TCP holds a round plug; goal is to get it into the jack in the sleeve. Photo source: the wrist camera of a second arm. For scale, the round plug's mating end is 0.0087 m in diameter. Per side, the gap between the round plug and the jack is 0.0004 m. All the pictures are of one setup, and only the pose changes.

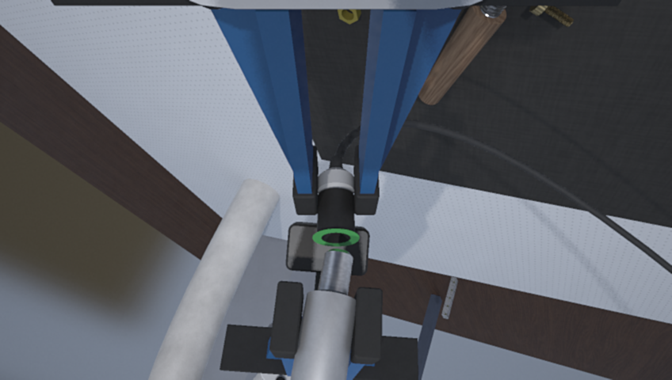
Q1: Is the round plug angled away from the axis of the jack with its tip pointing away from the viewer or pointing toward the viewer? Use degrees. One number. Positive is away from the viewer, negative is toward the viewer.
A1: -1
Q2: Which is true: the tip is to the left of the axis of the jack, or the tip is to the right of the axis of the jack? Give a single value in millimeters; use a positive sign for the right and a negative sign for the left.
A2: 1.1
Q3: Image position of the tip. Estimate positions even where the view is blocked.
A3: [339, 252]
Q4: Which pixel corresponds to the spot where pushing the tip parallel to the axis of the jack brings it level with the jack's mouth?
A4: [339, 231]

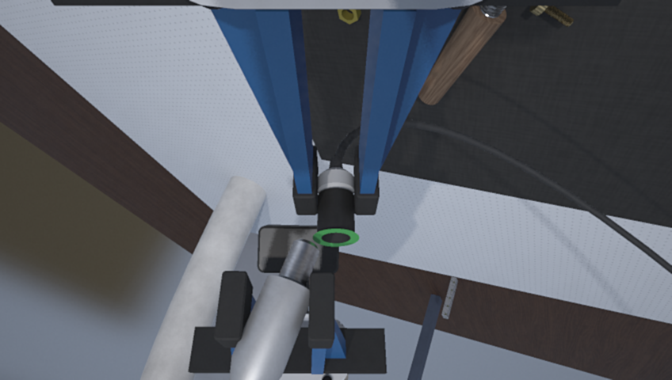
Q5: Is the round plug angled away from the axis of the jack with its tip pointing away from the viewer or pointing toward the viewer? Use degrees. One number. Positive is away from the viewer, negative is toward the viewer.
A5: -2
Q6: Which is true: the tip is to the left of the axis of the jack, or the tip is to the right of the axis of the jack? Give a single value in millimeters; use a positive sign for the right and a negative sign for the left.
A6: -8.8
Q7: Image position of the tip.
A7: [307, 243]
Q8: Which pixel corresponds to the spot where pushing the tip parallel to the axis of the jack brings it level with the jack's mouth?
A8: [308, 232]
